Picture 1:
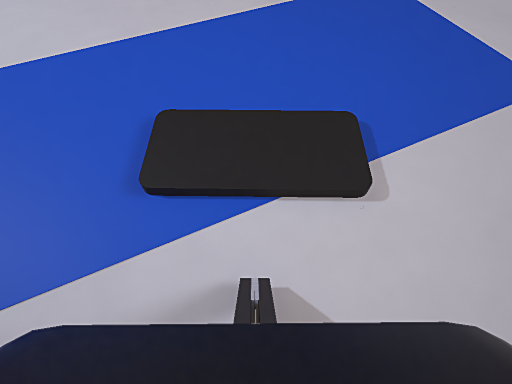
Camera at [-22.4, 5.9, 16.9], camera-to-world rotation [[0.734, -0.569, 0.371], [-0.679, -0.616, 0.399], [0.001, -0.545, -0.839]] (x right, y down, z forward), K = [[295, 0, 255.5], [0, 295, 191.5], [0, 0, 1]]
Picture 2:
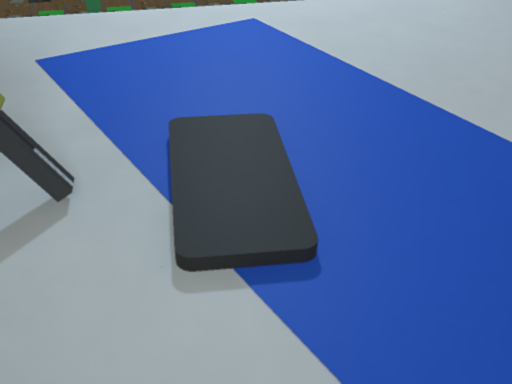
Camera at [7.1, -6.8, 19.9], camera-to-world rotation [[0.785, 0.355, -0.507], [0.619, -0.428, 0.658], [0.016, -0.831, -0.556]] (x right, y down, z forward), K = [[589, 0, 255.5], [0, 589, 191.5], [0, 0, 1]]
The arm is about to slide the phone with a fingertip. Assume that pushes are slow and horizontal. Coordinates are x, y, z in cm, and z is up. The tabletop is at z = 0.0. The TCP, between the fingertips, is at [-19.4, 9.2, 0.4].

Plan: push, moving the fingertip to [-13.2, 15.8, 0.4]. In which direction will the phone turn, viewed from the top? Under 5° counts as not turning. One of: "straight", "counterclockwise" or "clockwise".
straight

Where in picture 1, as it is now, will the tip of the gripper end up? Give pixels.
[256, 159]
